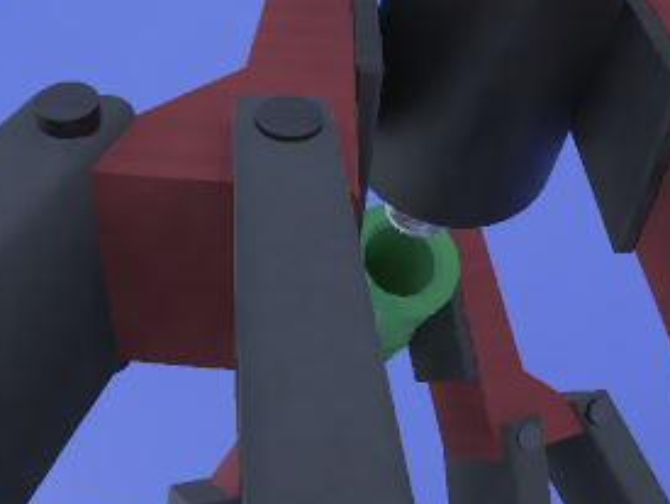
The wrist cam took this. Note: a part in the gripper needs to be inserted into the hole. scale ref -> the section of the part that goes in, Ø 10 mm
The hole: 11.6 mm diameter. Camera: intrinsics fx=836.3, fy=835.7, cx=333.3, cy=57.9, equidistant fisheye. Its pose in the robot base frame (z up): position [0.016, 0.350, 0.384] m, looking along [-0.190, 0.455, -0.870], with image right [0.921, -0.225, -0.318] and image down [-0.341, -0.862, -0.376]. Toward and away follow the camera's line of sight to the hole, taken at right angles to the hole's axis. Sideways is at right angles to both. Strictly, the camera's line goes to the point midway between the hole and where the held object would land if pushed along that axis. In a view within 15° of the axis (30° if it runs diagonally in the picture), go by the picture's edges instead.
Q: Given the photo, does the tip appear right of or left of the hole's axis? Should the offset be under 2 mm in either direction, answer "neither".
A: left
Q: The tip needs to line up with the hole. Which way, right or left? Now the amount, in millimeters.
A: right, 3.2 mm
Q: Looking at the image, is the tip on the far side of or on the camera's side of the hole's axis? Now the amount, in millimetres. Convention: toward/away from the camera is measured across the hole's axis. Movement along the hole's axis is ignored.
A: far side, 2.3 mm
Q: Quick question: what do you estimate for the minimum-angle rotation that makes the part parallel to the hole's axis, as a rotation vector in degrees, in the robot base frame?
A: [5, 7, -4]
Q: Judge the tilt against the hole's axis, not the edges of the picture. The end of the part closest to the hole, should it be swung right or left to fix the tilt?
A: It should be swung left.
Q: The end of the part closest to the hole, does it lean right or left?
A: It leans right.
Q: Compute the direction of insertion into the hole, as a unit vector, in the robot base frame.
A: [-0.59, -0.07, -0.81]
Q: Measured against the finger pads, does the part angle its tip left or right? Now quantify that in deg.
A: left, 3°
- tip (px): x=417, y=208
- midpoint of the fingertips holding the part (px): x=473, y=26
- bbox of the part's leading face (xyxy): [384, 180, 449, 238]
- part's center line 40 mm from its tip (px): x=492, y=22
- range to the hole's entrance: 12.8 cm
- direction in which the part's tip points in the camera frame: [-0.12, 0.63, 0.76]
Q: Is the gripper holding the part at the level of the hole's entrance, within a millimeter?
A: no
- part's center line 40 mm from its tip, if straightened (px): x=548, y=49
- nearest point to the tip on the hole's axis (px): x=425, y=234
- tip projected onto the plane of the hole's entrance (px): x=395, y=235
